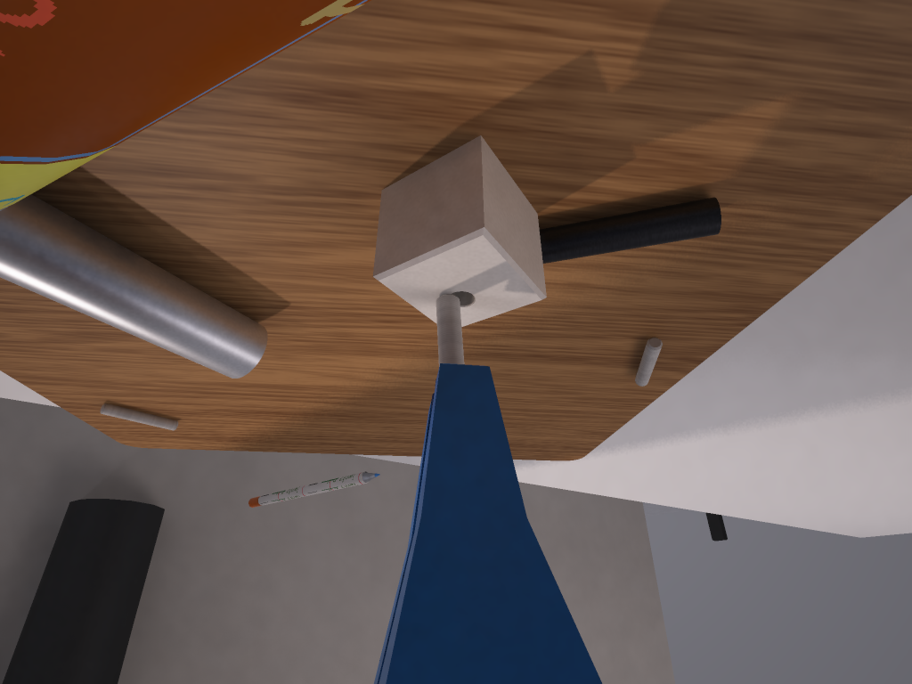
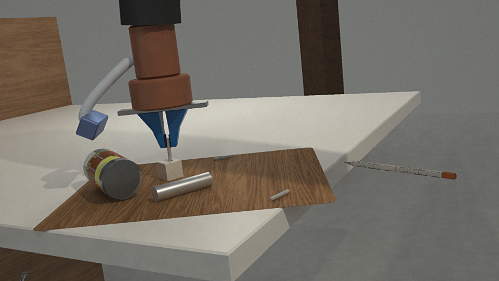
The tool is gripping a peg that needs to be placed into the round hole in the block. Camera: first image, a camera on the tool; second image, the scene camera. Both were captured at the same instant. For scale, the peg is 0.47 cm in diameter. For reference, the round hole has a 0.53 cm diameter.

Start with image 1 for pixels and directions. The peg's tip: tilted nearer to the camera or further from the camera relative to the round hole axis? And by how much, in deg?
nearer, 2 deg
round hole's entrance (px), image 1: [461, 299]
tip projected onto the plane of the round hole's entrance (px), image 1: [447, 297]
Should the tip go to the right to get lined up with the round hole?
yes
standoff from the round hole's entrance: 0 mm
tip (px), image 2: [170, 160]
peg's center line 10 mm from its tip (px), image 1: [450, 344]
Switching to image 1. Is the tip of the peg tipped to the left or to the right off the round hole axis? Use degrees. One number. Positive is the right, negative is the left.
-3
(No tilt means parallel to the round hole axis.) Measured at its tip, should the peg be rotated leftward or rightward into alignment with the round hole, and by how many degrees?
Rightward, 3°
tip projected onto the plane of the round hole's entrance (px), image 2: [170, 161]
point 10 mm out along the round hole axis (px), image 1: [461, 343]
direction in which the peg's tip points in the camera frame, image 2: [0.08, 0.99, 0.15]
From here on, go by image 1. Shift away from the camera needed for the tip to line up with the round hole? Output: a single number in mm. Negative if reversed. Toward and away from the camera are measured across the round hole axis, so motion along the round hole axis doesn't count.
1
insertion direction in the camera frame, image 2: [0.11, 0.97, 0.21]
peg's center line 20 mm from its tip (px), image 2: [168, 146]
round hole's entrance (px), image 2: [170, 160]
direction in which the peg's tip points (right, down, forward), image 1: [-0.06, -0.89, 0.45]
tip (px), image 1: [447, 298]
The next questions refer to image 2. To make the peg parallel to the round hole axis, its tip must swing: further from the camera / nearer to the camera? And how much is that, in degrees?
further, 3 deg
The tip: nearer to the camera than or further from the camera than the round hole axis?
nearer
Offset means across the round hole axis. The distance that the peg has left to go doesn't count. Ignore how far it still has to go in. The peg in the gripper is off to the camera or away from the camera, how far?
To the camera, 3 mm.
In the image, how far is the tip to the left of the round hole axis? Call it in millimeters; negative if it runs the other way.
1
